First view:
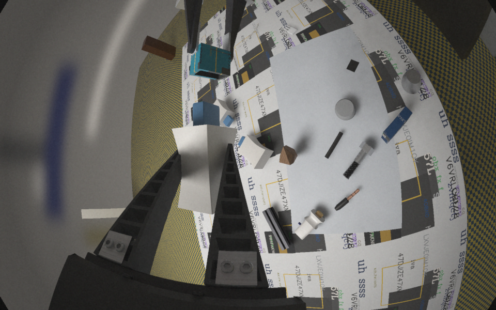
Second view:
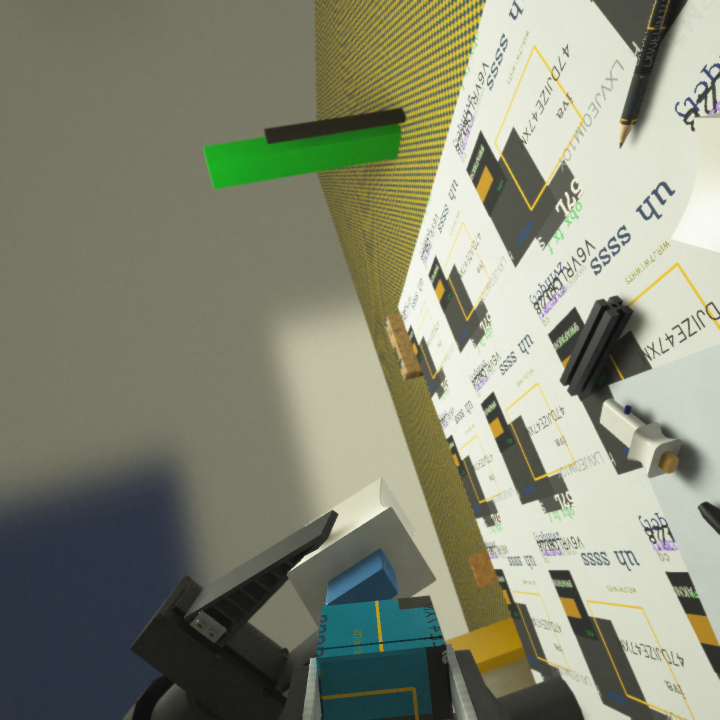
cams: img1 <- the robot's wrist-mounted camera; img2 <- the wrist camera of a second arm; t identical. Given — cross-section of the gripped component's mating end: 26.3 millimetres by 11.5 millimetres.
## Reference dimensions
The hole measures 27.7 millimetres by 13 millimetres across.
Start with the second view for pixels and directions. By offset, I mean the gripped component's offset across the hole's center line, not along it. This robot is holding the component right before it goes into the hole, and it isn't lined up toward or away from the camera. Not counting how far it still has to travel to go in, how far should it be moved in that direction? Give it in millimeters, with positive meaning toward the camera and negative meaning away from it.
+4.5 mm
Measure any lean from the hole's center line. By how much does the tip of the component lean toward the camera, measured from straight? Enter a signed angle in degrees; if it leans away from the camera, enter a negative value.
3°
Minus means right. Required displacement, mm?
-4.9 mm
